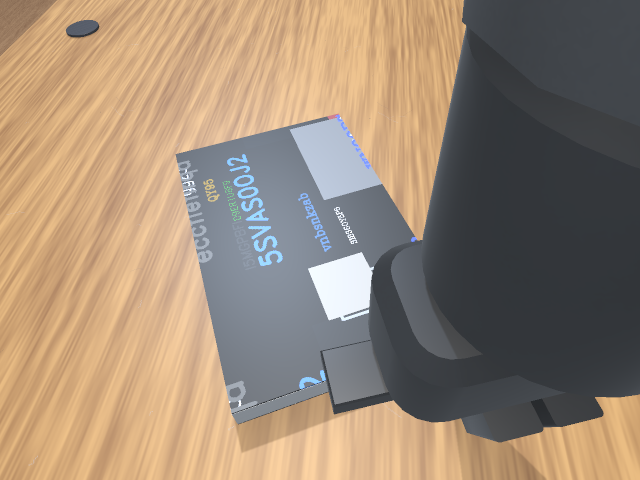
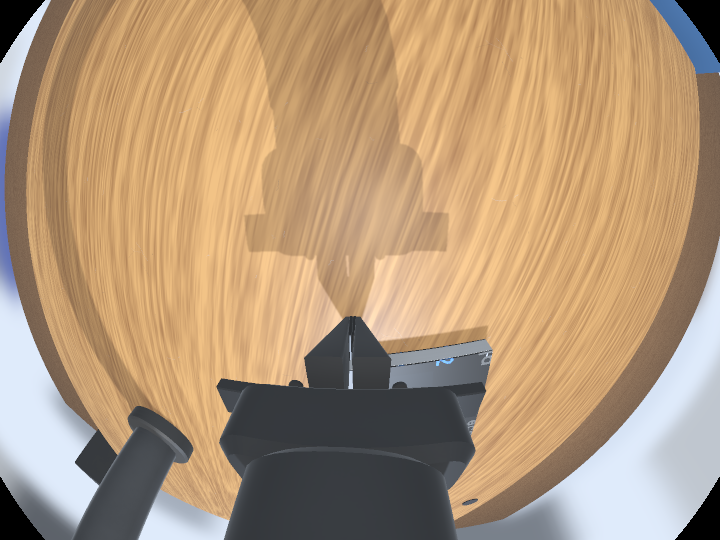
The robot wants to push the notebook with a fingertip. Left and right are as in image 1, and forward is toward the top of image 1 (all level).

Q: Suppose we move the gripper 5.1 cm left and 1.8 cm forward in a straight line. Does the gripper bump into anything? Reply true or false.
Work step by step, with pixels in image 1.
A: Path of the gripper's tip: (467, 409) to (324, 363)
Height above the table: 0.6 cm to 0.6 cm
After 2.5 cm, a finger hits the notebook at (381, 360).
Answer: true
